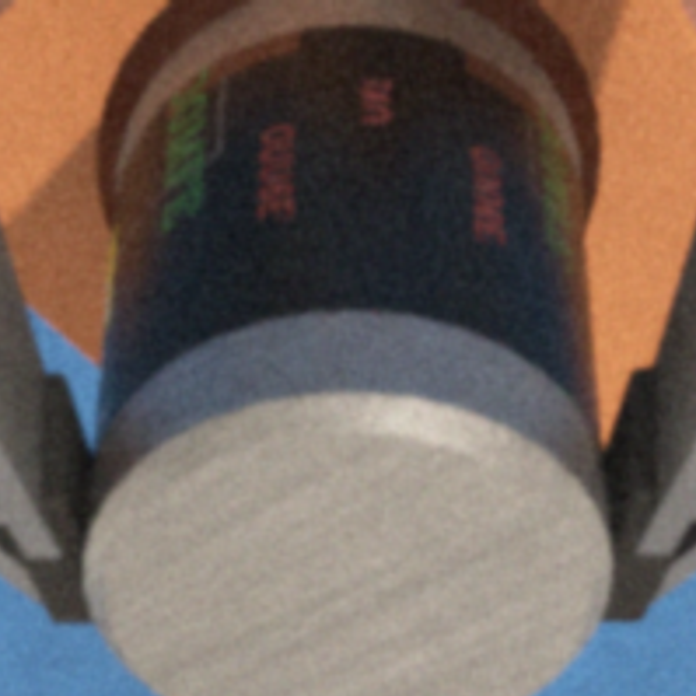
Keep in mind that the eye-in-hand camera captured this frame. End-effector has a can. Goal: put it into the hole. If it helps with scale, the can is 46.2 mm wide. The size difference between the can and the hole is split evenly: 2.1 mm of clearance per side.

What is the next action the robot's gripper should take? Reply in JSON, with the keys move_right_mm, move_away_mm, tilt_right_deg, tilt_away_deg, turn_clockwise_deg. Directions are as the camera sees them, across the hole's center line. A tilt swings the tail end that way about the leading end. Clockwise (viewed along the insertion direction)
{"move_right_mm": 0.0, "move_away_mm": -1.0, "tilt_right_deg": 0, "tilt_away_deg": 0, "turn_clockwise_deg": 0}
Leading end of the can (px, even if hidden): (347, 196)
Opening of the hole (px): (347, 186)
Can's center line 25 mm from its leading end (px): (347, 379)
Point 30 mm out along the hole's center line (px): (347, 410)
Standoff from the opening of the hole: 0.2 mm
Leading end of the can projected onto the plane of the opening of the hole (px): (347, 194)
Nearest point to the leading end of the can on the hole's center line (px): (347, 187)
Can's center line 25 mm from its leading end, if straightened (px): (347, 380)
